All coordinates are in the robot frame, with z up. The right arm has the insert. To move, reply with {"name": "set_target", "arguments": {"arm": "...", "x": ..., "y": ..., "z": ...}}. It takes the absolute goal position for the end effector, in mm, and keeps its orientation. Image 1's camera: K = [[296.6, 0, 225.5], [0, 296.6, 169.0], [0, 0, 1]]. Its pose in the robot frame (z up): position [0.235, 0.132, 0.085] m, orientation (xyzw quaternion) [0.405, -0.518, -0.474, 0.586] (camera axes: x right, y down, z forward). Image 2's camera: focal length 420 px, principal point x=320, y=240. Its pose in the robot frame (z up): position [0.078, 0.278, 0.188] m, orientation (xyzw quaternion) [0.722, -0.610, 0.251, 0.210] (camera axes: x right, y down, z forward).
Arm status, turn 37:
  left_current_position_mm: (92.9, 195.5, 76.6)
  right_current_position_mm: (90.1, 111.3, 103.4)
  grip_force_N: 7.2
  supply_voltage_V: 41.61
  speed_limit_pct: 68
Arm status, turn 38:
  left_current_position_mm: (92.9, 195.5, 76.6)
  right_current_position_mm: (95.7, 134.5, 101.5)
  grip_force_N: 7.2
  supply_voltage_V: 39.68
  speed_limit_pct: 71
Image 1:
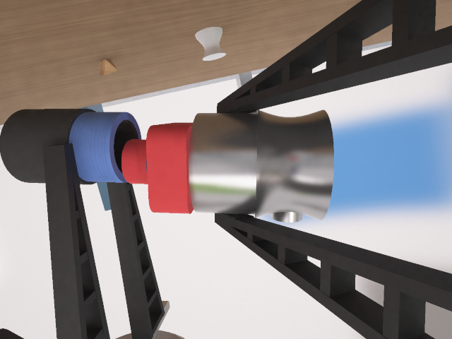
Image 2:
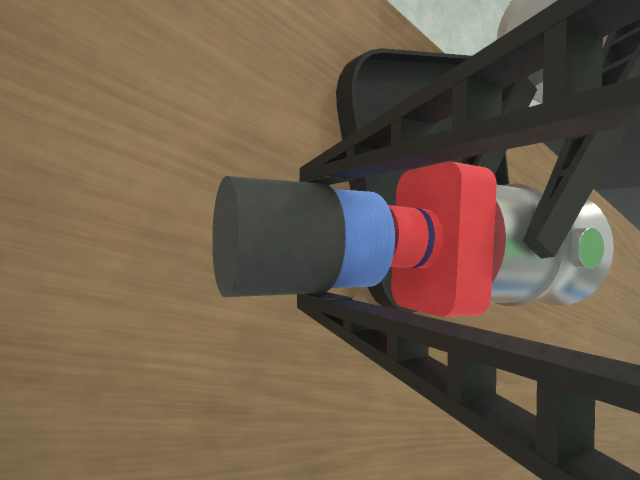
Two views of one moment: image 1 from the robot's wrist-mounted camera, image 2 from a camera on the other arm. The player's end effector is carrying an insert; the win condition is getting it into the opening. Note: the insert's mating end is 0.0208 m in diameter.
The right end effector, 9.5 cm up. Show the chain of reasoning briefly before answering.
Now at (95.7, 134.5, 101.5)
Move by (0.0, 0.0, 95.0)
x: 95.7 + 0.0 = 95.7
y: 134.5 + 0.0 = 134.5
z: 101.5 + 95.0 = 196.5
Final answer: {"name": "set_target", "arguments": {"arm": "right", "x": 95.7, "y": 134.5, "z": 196.5}}
